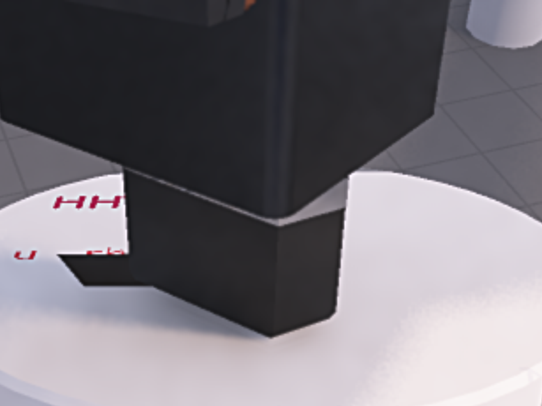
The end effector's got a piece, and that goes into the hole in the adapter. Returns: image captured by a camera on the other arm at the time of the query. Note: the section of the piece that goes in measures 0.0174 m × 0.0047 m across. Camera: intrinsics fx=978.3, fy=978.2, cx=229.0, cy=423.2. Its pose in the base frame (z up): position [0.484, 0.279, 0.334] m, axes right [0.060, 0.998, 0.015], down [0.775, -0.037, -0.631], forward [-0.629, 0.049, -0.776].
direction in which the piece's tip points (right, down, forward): [0.00, 0.75, 0.66]

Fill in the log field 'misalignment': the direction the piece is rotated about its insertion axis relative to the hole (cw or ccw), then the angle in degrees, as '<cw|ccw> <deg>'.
cw 37.3

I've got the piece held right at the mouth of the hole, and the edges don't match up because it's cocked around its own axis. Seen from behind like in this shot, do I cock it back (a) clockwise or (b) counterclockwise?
b

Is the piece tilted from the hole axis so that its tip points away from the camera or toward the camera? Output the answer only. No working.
away

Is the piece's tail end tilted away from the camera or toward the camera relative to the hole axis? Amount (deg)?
toward, 9.6°
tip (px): (218, 293)
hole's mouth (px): (178, 269)

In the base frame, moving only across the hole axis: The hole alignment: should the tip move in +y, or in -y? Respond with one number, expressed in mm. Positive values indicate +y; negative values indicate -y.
-3

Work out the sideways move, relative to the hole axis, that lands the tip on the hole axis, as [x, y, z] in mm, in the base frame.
[-7.2, -2.8, -2.5]

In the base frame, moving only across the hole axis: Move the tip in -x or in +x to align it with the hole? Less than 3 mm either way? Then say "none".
-x
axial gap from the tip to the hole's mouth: 1 mm

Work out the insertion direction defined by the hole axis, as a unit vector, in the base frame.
[0.33, 0.00, -0.94]

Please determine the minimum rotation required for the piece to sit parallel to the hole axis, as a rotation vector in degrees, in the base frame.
[0, -10, 0]

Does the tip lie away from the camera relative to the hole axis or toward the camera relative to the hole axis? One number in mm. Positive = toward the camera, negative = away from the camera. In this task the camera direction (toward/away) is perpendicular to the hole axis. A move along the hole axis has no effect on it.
8

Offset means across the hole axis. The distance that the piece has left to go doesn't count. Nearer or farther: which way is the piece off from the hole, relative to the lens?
Nearer
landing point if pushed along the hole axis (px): (218, 307)
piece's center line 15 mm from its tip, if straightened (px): (215, 84)

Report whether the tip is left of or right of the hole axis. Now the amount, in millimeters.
right, 3 mm

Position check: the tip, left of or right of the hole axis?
right
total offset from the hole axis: 8 mm
